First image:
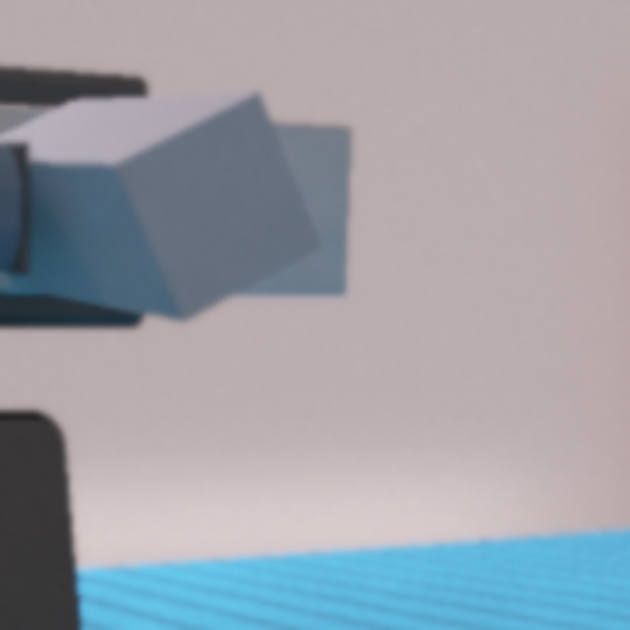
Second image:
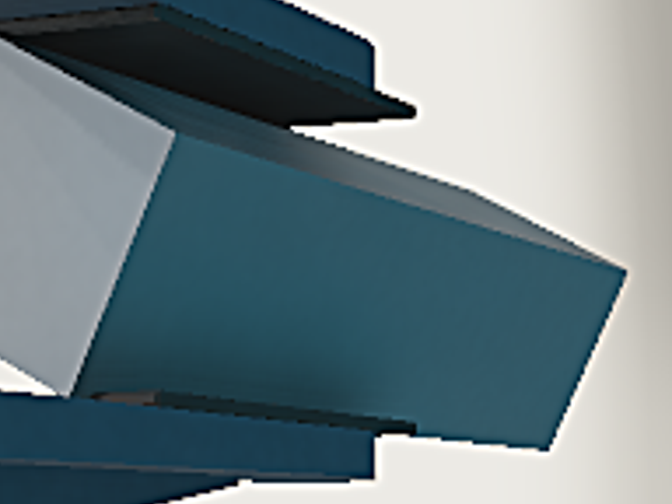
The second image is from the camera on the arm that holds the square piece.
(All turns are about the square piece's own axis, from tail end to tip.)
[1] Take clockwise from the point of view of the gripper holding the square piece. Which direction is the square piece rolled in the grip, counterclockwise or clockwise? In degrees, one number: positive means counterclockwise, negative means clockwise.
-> -27.0
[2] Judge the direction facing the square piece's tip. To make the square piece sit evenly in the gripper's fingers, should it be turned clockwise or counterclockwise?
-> Clockwise
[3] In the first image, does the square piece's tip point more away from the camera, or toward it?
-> Toward
